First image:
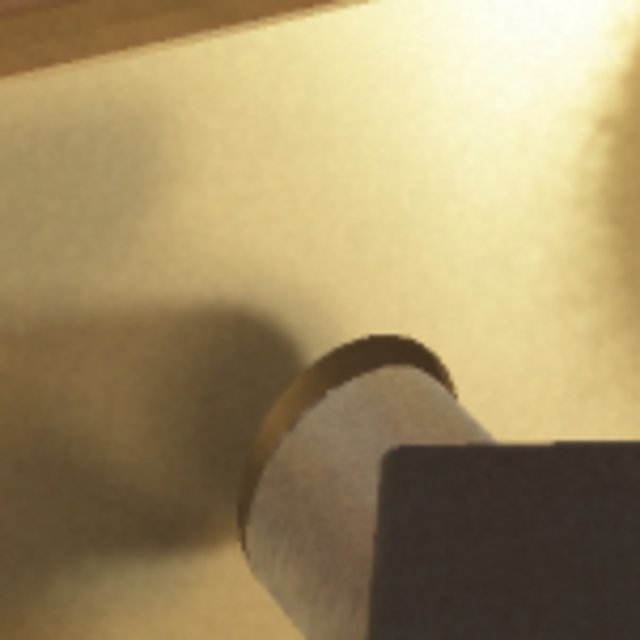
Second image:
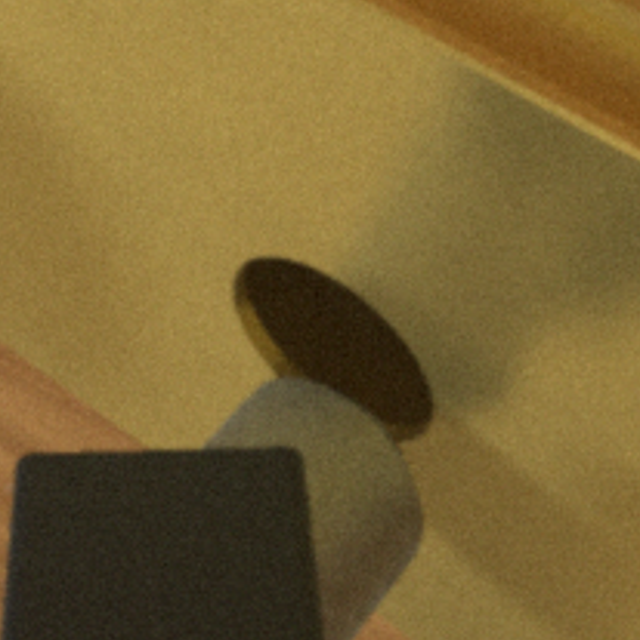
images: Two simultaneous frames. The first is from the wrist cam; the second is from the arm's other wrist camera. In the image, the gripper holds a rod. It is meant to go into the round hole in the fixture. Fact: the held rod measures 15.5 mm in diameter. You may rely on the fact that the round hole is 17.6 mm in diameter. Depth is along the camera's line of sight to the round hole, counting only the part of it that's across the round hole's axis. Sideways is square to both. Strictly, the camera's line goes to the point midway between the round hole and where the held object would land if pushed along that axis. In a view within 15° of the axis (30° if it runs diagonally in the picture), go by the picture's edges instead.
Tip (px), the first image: [334, 462]
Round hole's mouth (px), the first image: [353, 468]
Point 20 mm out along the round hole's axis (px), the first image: [532, 619]
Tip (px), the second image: [343, 458]
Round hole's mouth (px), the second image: [329, 349]
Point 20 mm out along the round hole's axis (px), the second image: [174, 573]
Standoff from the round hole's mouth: 4.5 mm
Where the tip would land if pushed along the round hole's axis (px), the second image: [374, 411]
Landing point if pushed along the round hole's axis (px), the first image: [298, 432]
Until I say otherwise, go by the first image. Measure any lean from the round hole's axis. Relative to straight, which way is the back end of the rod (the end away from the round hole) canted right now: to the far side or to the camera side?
Far side
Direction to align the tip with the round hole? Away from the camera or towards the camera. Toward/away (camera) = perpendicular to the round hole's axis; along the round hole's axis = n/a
Away
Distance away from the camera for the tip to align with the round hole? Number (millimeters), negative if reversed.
5.8
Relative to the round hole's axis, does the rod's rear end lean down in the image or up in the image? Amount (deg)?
Down, 6°
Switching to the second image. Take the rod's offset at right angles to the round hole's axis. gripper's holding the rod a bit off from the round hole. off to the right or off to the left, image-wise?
to the right
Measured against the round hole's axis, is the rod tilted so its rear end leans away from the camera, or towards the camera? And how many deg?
Towards, 11°
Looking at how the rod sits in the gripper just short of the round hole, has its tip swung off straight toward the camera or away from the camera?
Its tip has swung 11° away from the camera.
